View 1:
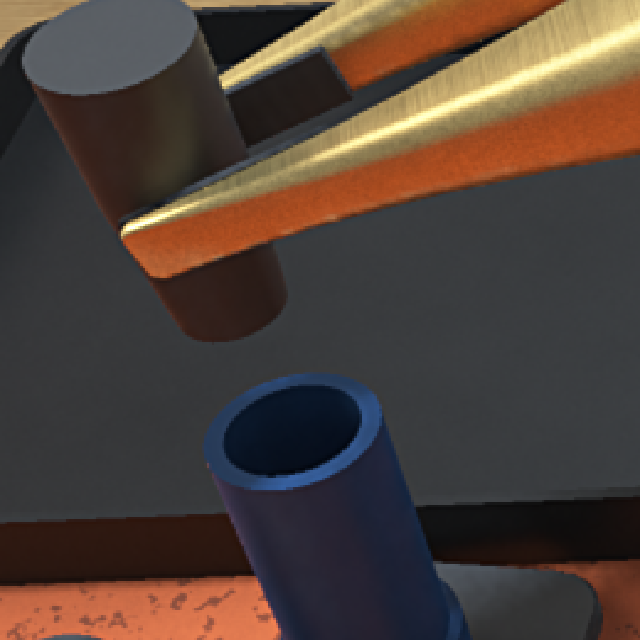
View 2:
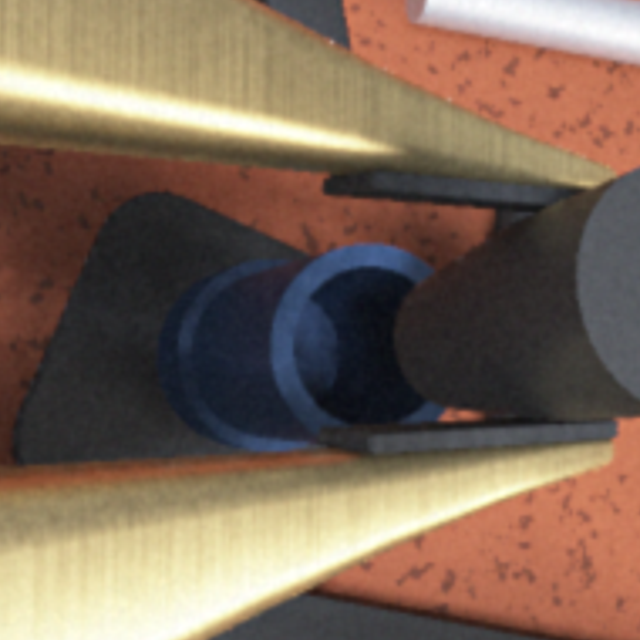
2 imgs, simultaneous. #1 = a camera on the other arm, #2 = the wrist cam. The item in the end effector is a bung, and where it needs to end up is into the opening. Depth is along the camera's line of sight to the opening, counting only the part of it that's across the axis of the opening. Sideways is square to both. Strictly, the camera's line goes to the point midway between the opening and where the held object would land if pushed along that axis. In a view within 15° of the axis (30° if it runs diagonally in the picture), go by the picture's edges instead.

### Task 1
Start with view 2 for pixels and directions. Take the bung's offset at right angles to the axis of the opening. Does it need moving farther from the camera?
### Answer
No.
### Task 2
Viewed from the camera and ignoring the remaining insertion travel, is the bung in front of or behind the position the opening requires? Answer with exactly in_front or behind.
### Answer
behind
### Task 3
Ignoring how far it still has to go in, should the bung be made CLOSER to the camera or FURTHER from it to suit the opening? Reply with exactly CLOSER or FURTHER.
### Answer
CLOSER
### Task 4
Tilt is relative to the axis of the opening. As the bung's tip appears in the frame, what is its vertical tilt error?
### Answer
Tip tilted down
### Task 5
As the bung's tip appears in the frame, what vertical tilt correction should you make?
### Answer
Tip tilted up
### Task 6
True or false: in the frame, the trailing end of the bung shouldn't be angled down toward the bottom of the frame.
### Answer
False
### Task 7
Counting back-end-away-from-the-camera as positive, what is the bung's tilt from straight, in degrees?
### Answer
2 degrees
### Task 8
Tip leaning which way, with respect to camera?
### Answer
Toward the camera.
